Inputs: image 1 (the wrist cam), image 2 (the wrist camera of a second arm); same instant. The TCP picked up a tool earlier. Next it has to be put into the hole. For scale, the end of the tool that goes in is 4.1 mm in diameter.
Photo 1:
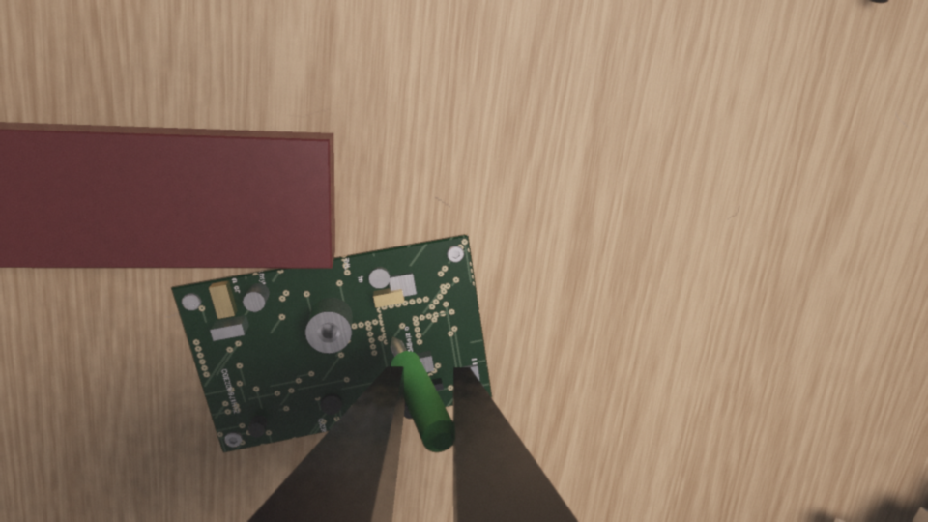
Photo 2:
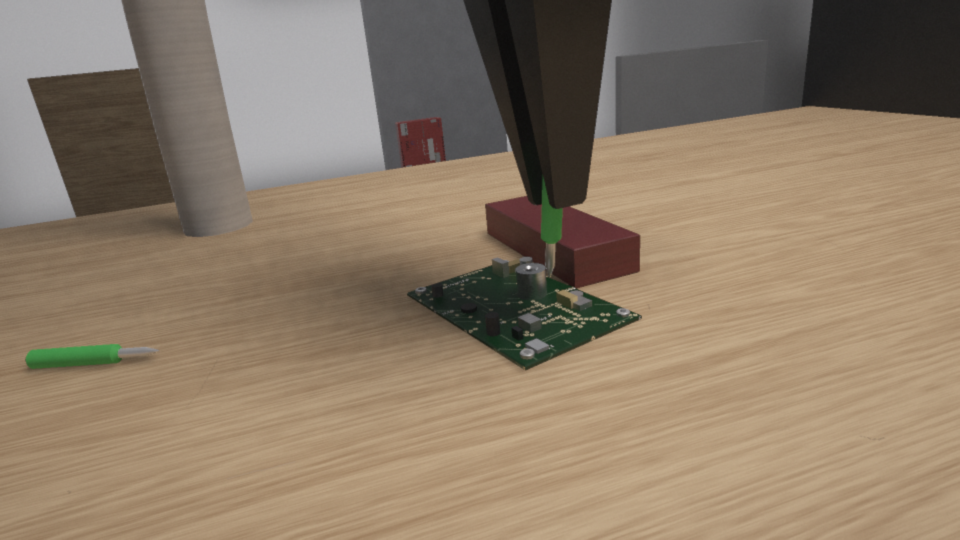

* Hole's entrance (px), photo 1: (328, 332)
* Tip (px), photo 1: (393, 337)
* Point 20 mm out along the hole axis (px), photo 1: (324, 360)
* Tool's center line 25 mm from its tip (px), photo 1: (409, 372)
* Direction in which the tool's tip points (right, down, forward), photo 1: [-0.29, -0.28, 0.91]
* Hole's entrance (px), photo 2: (530, 268)
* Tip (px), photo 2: (549, 277)
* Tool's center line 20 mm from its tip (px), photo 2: (551, 236)
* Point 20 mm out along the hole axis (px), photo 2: (527, 228)
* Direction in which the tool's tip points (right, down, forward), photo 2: [0.03, 0.87, 0.50]
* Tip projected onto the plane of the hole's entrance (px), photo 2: (549, 282)
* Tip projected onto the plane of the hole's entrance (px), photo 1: (392, 334)
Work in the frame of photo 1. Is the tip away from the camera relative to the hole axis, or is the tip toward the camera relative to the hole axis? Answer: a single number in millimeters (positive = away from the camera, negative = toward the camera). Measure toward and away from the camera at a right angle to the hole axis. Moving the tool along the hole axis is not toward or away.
0
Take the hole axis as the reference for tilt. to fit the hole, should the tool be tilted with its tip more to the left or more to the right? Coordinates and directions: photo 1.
right
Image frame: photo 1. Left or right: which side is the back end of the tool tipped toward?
Right
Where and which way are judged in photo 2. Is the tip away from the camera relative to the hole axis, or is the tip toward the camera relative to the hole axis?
Toward
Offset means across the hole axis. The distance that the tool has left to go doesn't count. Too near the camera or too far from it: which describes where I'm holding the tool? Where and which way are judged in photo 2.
Too near the camera.
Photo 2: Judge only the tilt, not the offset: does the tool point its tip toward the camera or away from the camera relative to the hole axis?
Away
